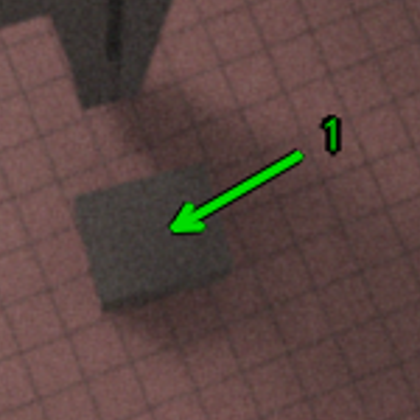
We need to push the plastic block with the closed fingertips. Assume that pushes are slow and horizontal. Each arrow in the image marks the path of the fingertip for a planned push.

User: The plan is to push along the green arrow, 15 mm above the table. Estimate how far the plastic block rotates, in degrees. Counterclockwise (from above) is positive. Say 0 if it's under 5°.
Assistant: 0

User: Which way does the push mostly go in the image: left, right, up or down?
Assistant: left

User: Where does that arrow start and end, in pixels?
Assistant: From [298, 156] to [175, 227]
